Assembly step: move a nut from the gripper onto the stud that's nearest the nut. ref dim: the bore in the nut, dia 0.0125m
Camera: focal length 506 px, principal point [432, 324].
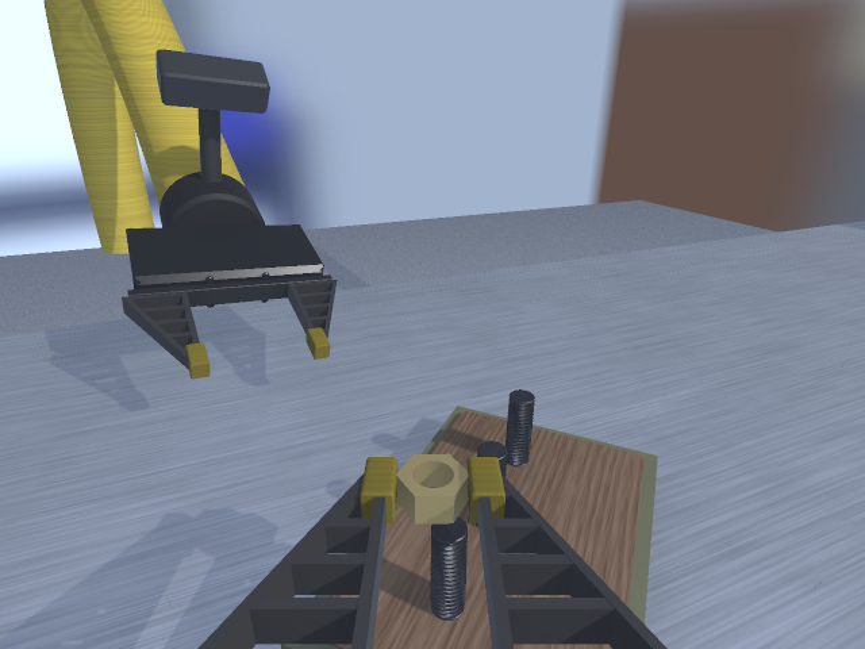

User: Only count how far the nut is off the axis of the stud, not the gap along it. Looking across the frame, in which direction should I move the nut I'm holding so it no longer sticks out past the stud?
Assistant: To the right.
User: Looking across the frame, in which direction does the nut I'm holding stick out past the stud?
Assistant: To the left.
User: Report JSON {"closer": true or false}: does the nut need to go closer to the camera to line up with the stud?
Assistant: {"closer": false}
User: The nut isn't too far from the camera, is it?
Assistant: No, it isn't.
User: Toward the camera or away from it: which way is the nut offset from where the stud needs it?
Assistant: Toward
